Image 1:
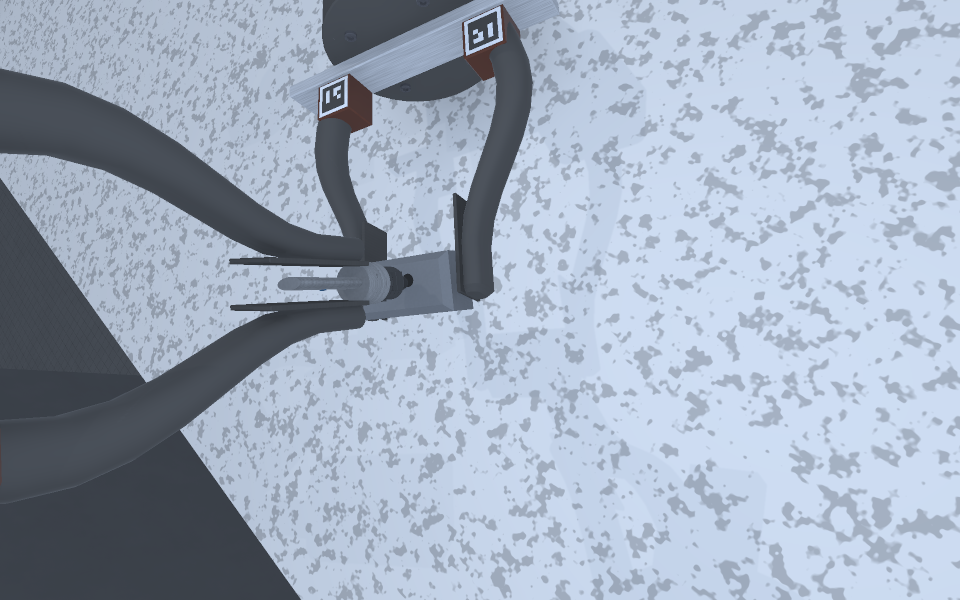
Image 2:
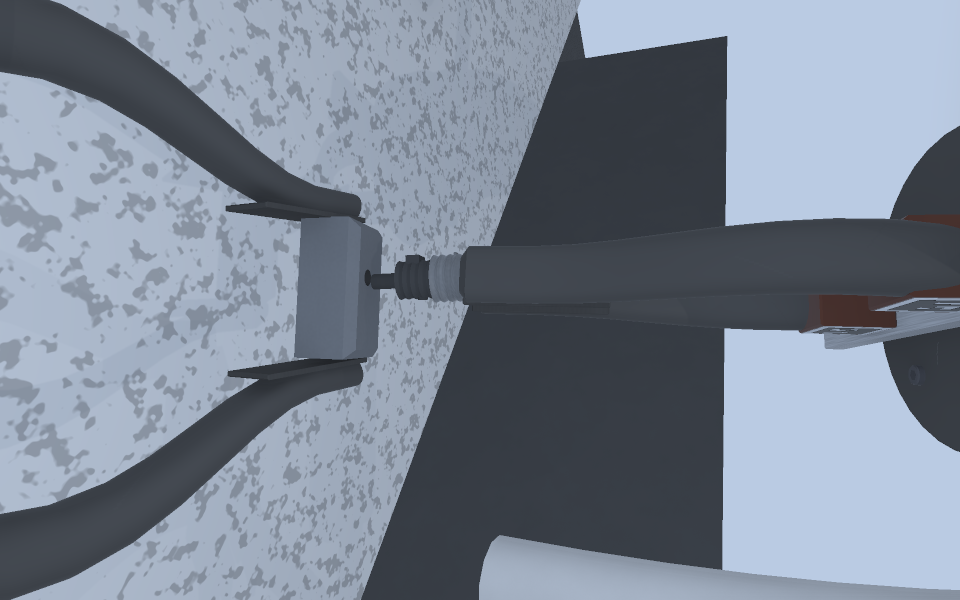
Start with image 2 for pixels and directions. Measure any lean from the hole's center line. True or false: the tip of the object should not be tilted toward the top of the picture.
False

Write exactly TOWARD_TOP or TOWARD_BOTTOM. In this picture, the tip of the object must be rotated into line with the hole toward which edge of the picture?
TOWARD_TOP

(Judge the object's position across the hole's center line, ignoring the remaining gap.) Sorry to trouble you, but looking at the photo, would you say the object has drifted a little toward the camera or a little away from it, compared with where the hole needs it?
away

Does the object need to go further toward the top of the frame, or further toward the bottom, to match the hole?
Further toward the top

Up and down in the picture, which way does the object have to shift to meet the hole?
Up

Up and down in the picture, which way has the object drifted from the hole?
Down
